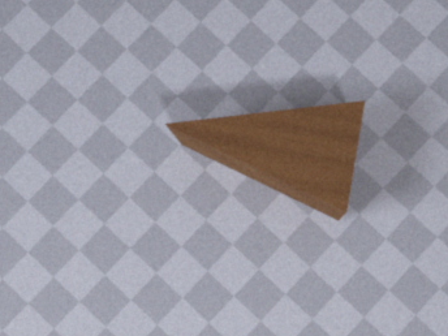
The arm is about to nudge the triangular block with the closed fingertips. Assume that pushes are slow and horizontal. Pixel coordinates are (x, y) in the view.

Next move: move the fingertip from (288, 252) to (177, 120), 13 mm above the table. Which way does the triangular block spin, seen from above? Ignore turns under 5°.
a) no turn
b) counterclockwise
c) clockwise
c
